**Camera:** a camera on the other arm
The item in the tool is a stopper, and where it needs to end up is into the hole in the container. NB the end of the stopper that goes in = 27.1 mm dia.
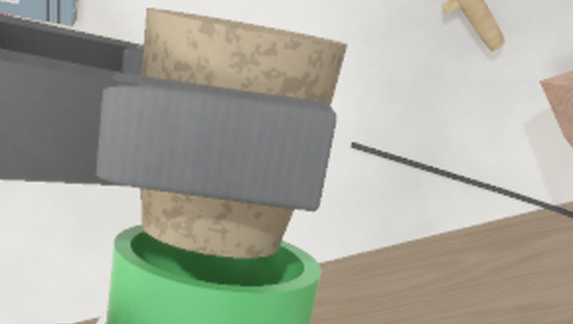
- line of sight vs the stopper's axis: 75 deg
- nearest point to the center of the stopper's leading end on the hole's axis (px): (220, 233)
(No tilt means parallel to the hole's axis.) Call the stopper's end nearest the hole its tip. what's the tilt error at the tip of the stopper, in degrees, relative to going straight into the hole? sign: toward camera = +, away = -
+2°
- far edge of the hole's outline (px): (221, 228)
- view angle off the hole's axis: 72 deg
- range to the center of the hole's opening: 14.0 cm
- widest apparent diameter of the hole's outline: 176 px
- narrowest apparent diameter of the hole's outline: 55 px
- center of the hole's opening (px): (217, 253)
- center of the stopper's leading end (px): (210, 235)
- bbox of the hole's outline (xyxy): [130, 225, 304, 286]
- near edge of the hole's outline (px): (213, 283)
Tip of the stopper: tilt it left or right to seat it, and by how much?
Right by 2°
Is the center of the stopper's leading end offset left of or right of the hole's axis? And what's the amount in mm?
left, 2 mm
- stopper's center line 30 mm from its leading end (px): (246, 30)
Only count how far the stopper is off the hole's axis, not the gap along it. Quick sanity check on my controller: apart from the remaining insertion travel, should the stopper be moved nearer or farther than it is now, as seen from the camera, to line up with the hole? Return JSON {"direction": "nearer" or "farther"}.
{"direction": "farther"}
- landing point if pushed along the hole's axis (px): (207, 255)
